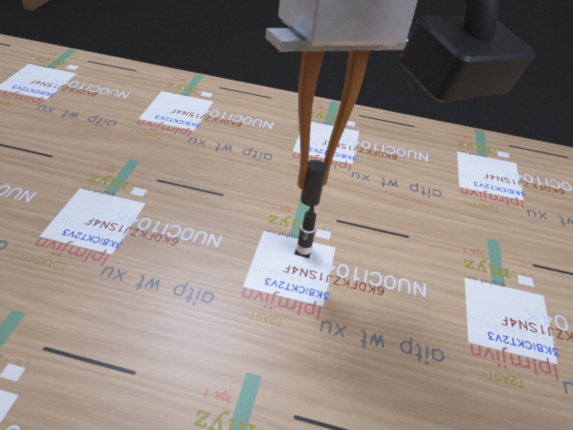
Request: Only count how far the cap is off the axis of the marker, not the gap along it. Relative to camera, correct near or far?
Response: Far
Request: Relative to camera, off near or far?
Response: Near
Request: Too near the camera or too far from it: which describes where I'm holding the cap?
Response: Too near the camera.
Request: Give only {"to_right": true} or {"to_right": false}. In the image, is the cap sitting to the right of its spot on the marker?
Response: {"to_right": false}
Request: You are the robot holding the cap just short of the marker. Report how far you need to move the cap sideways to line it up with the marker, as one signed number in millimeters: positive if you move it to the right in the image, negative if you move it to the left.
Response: +3 mm
